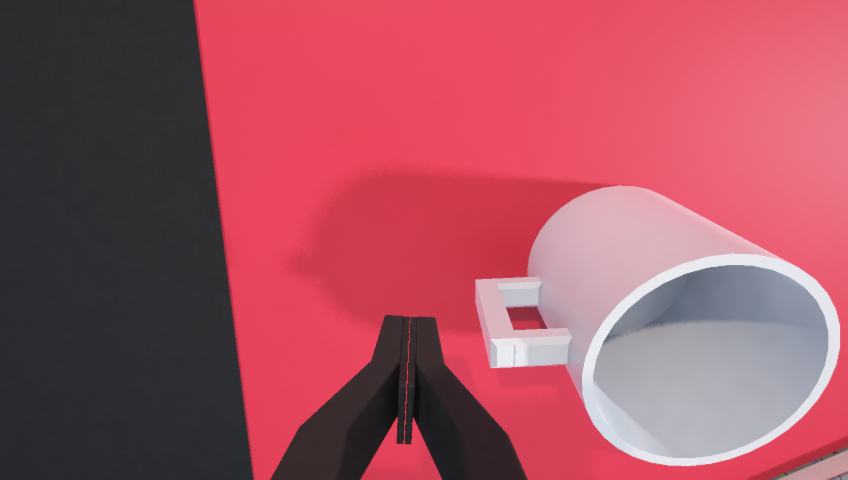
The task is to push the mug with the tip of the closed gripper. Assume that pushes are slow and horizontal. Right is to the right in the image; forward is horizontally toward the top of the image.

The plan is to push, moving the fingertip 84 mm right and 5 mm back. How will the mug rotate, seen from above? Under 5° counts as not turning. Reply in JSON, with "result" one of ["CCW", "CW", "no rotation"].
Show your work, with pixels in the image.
The push goes from (408, 342) to (656, 355).
In the image, it goes mostly right.
The center of mass is at (627, 300). Projected to the push's height, it's at (675, 354).
The push's line passes through the center of mass.
Pushing right, through the center of mass, slides it with almost no turn.
Answer: {"result": "no rotation"}

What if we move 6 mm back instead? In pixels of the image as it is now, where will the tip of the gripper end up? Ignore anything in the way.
(408, 357)

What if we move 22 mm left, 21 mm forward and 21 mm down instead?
(349, 259)

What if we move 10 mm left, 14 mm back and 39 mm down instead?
(388, 318)

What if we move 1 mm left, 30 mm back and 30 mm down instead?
(410, 363)

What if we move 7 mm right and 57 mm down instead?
(428, 271)

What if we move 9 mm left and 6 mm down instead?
(384, 332)

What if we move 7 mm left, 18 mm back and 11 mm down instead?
(391, 366)
